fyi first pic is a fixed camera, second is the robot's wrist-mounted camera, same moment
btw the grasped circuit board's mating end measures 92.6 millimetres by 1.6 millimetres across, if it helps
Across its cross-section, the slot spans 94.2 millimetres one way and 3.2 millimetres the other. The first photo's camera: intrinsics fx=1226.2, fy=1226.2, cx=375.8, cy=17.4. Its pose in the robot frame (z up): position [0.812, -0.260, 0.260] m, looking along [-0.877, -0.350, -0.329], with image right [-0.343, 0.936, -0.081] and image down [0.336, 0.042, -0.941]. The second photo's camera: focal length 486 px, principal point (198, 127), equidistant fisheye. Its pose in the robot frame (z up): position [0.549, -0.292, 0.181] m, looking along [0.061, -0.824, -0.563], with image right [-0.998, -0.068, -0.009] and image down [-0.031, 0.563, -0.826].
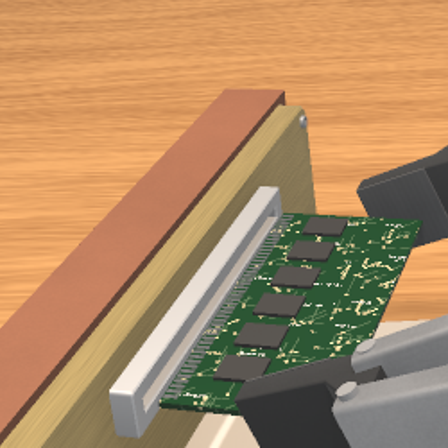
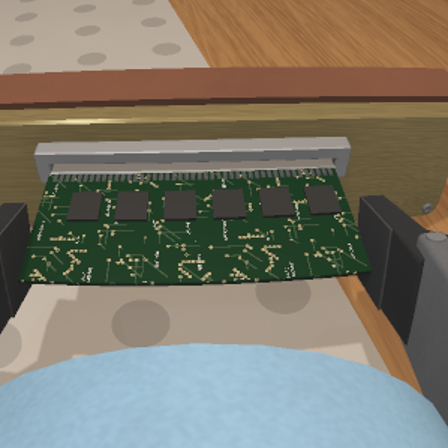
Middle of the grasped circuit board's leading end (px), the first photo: (228, 298)
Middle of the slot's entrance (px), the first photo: (219, 296)
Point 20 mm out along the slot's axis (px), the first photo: (288, 301)
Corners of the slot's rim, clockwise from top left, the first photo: (275, 208), (276, 218), (147, 407), (145, 396)
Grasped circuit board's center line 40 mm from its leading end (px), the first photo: (371, 308)
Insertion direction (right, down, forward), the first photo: [-0.96, -0.01, 0.27]
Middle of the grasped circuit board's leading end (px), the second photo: (192, 173)
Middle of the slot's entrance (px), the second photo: (192, 167)
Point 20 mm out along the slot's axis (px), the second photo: (193, 210)
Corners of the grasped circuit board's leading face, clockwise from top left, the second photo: (56, 173), (327, 167), (326, 170), (57, 177)
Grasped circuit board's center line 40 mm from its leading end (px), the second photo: (195, 273)
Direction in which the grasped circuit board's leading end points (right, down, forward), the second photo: [-0.03, -0.56, 0.83]
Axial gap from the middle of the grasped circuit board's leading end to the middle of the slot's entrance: 3 mm
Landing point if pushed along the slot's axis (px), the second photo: (192, 167)
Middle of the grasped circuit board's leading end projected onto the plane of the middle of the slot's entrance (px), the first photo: (218, 297)

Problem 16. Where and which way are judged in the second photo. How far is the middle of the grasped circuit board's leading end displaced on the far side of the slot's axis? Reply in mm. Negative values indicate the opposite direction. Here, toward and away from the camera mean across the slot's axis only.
0

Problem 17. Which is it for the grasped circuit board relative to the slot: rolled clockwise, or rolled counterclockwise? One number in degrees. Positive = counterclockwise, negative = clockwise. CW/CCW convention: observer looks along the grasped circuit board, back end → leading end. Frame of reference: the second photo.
0
